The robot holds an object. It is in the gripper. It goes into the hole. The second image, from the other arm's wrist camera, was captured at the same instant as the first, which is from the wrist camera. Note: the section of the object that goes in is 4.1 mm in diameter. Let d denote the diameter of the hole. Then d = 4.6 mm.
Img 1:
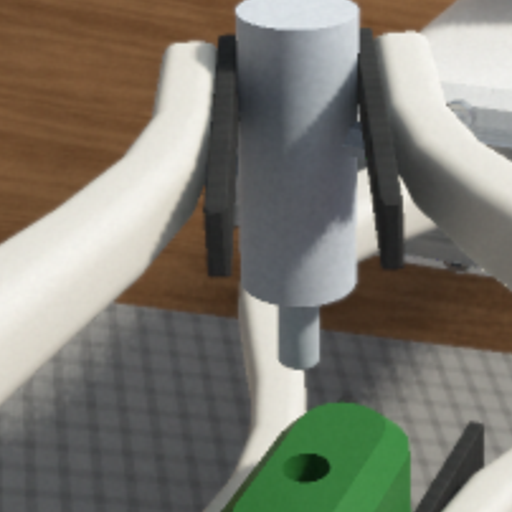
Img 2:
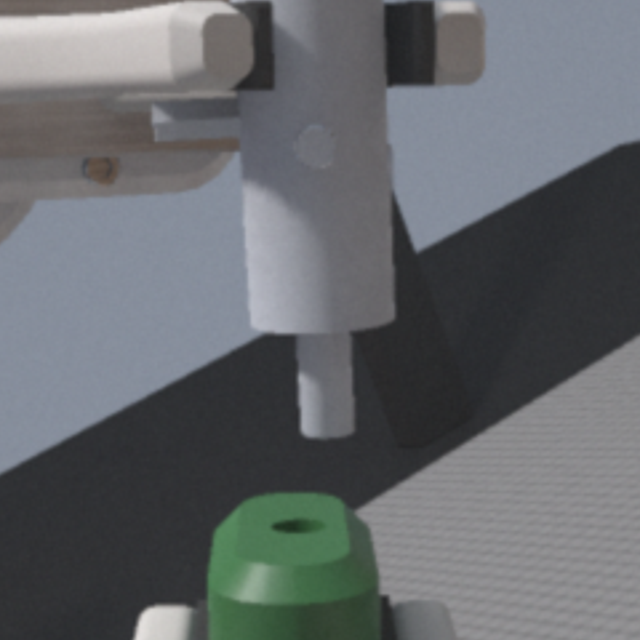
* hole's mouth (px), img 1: [306, 467]
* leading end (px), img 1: [298, 359]
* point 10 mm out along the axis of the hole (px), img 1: [301, 377]
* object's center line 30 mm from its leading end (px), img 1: [297, 67]
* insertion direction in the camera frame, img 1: [0.04, 0.94, 0.34]
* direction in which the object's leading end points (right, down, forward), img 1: [0.00, 0.94, 0.33]
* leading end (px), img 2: [328, 432]
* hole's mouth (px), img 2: [299, 526]
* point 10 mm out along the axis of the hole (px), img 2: [296, 405]
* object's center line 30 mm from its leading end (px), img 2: [308, 25]
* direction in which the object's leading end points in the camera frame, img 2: [0.05, 0.95, 0.32]
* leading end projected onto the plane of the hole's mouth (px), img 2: [330, 540]
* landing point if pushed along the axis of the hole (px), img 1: [302, 436]
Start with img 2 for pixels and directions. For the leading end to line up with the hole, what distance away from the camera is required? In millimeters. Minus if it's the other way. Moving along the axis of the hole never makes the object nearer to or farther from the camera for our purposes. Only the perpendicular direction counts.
+4.6
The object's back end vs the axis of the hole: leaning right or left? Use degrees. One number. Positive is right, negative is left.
-2
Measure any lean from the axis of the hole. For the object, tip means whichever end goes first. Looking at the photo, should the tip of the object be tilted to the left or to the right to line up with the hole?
To the left.
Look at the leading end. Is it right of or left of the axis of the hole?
right
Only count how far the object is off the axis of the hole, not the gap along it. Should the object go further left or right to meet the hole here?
left
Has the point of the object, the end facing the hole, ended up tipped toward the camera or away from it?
Away from it
